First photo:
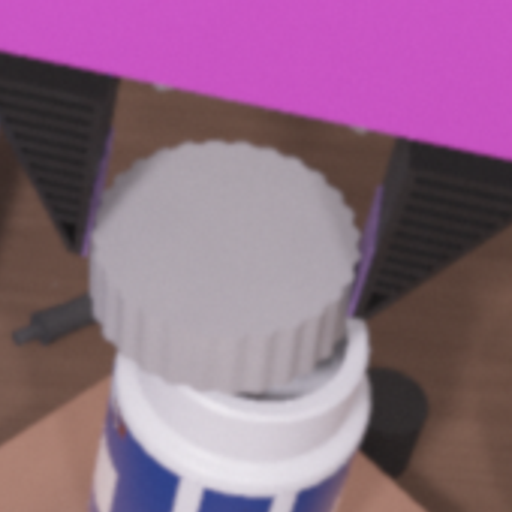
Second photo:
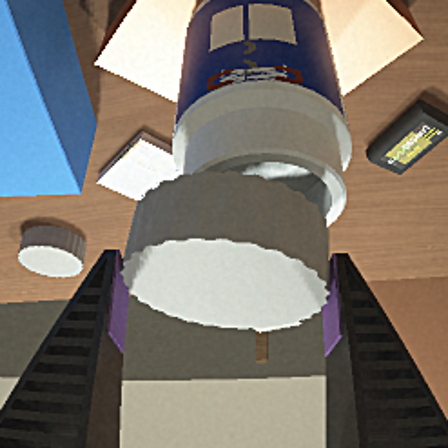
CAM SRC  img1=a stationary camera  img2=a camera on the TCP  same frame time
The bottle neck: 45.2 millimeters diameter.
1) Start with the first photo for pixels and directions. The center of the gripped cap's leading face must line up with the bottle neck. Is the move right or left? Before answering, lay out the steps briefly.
Leading end at (218, 292), bottle neck at (256, 327)
Gap along the axis ≈ 8.6 mm
Pushed straight on, it lands at (212, 319)
Its miss has a component of 44.8 px left
Scale that way ≈ 5.03 px/mm
Offset = 44.8 / 5.03 = 8.9 mm
Final answer: right
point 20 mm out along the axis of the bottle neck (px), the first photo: (273, 264)
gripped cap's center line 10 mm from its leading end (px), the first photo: (222, 259)
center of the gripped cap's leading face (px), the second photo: (230, 232)
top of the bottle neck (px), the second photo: (264, 205)
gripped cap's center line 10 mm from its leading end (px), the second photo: (226, 266)
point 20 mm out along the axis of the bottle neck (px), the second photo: (265, 272)
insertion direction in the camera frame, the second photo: [0.03, -0.91, 0.41]
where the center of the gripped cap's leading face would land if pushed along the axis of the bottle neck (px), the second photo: (231, 205)
